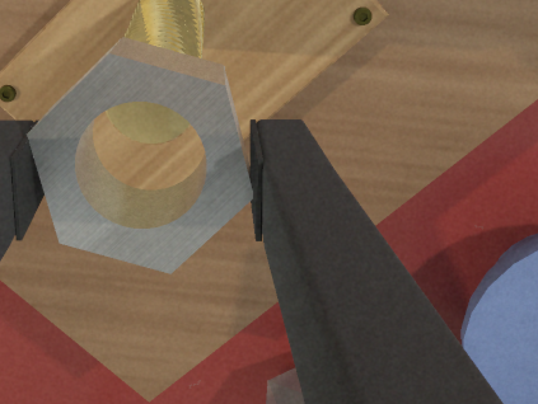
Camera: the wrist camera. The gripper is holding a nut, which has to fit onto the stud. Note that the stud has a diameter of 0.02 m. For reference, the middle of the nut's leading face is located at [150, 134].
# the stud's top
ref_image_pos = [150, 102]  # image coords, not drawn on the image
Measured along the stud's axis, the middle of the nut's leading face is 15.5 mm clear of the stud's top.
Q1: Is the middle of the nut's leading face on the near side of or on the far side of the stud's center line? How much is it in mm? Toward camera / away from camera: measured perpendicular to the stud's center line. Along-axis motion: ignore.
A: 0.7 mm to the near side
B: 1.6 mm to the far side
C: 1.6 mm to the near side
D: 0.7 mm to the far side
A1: A
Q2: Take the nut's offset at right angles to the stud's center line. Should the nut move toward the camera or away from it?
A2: away
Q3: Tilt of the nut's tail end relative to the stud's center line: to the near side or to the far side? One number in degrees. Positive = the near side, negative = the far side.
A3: 9
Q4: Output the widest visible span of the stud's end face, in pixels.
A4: 90
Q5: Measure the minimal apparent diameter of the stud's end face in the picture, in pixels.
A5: 82
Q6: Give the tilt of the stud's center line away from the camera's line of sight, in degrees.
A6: 24
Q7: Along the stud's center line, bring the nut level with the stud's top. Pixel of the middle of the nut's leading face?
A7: [157, 100]
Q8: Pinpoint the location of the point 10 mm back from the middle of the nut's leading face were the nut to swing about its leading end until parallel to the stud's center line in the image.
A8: [144, 161]
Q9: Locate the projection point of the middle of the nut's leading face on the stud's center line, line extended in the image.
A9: [143, 136]
